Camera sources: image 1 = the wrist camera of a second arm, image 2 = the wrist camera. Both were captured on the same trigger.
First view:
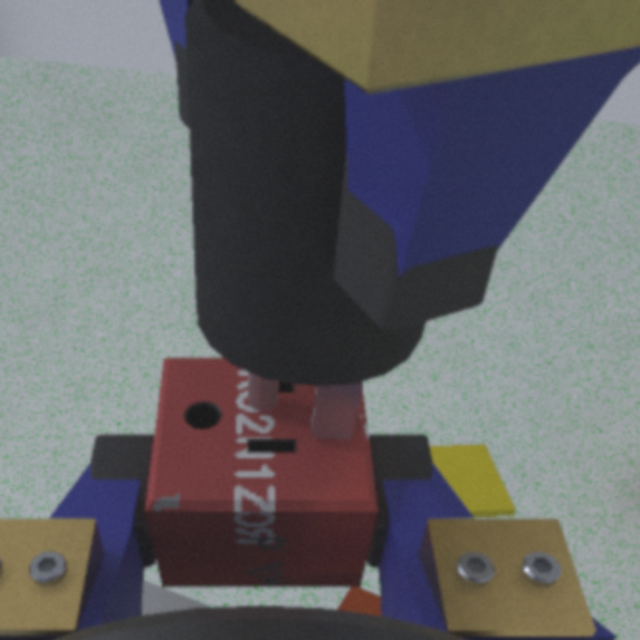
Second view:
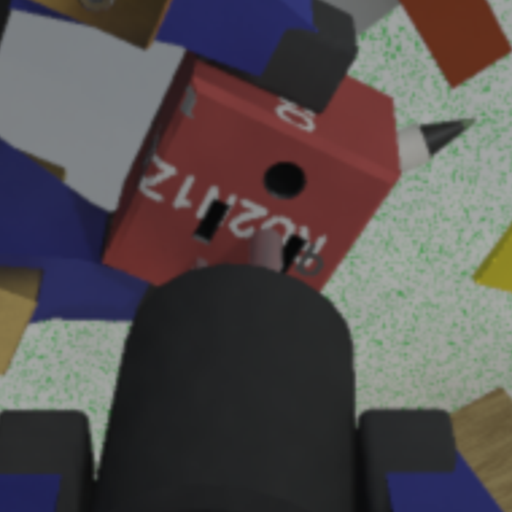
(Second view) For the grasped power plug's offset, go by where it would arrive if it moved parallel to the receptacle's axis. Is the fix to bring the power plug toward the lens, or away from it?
Toward the lens, 9 mm.
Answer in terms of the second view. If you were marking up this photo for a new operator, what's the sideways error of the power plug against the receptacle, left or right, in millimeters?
Left, 2 mm
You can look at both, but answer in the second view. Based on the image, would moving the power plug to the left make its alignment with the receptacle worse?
Yes
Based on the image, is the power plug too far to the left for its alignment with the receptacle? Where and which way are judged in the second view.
Yes
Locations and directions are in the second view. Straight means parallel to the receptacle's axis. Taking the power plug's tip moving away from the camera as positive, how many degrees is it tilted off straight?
-2°
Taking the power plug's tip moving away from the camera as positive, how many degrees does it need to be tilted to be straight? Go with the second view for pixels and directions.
2°
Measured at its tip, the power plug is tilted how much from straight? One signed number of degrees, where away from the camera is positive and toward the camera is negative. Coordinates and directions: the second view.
-2°
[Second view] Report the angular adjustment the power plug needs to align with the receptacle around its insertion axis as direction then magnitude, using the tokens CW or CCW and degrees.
CCW 3
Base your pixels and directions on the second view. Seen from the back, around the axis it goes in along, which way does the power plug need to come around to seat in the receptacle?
Counterclockwise
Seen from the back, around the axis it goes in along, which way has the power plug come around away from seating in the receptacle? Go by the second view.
Clockwise
